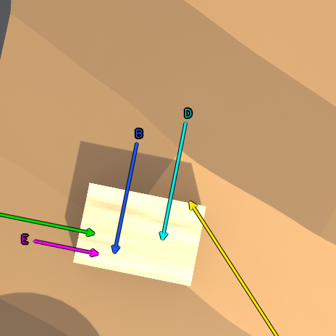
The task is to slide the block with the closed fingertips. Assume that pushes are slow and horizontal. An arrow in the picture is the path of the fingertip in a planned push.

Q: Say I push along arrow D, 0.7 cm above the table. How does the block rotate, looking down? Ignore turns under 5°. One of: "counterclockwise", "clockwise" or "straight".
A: clockwise
